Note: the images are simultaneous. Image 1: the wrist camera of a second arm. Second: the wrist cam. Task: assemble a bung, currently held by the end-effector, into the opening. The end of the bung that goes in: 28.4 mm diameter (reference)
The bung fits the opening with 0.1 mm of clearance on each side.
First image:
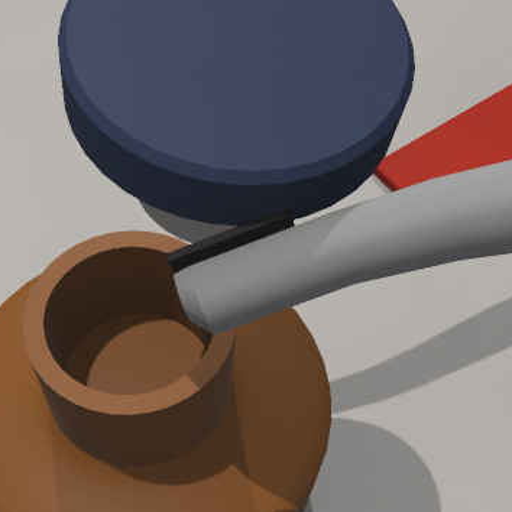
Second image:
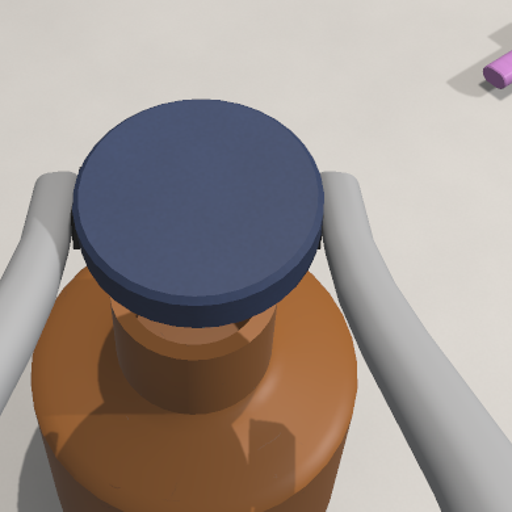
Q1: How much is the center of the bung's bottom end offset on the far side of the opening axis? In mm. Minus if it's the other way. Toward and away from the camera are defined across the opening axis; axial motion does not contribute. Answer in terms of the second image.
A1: -15.3

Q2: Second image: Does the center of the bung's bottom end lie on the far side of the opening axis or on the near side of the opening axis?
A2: near side

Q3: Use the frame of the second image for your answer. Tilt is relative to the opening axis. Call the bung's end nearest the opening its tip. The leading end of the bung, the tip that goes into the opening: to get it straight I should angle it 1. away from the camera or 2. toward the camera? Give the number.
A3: 2
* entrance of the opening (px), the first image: (129, 317)
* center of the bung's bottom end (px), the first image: (219, 175)
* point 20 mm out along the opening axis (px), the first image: (118, 245)
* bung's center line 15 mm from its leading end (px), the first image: (231, 92)
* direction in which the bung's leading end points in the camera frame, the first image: [-0.06, 0.41, 0.91]
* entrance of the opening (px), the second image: (193, 284)
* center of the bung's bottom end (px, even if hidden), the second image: (201, 266)
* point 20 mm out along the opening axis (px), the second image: (193, 226)
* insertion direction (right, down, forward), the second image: [0.00, 0.69, 0.72]
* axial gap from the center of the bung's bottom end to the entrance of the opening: 28.5 mm
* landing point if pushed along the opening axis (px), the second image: (201, 349)
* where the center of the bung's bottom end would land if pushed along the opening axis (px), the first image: (216, 290)

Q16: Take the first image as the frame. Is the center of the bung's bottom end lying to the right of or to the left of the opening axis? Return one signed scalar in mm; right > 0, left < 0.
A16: 14.8

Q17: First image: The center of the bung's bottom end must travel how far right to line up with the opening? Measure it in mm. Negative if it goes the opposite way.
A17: -14.8
